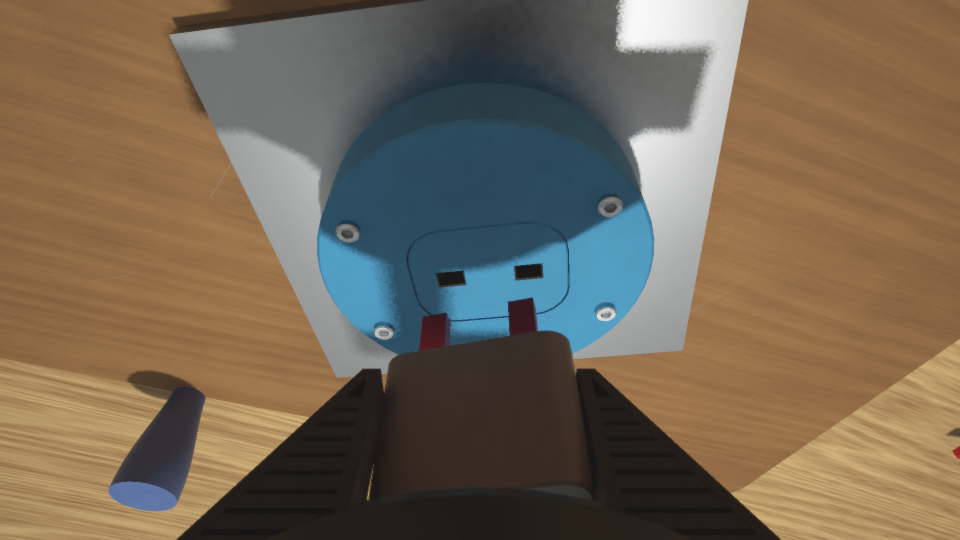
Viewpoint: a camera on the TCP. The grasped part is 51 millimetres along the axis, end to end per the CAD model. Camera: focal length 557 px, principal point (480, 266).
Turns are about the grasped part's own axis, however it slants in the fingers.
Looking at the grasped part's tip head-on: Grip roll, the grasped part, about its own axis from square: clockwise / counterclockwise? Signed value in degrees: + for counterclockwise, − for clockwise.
-14
